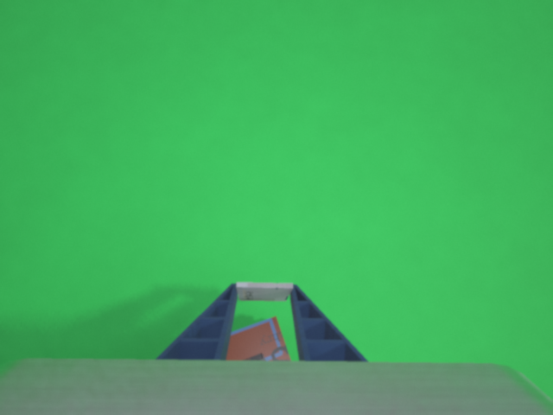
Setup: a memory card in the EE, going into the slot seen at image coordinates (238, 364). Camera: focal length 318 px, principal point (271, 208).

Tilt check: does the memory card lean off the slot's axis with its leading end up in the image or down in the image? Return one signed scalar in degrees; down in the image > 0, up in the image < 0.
1
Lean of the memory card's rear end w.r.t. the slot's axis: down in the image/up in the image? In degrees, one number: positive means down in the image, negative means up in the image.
-1
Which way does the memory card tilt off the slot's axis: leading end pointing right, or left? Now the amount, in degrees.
Right, 1 degree
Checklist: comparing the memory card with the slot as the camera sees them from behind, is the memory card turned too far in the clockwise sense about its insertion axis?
Yes
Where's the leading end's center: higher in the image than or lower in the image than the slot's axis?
Higher
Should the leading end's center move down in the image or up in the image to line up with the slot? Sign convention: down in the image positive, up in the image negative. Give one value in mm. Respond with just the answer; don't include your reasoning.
30.5
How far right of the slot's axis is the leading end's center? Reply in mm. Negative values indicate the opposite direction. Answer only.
11.3
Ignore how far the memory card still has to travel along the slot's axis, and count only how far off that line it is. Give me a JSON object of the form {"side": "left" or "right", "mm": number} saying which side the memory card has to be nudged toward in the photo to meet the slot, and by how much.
{"side": "left", "mm": 11.3}
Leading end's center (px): (262, 299)
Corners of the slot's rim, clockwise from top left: (212, 371), (261, 352), (263, 358), (213, 377)
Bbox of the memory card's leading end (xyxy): [239, 296, 285, 301]
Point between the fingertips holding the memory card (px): (263, 290)
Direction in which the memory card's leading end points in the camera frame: [-0.05, 0.44, 0.90]
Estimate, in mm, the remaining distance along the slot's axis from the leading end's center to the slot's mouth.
Can't tell exactly when looking along the axis: roughly 0 to 13 mm. A look from the side would settle it.
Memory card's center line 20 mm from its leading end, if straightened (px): (264, 291)
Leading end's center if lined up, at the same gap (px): (237, 365)
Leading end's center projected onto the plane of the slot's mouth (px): (262, 299)
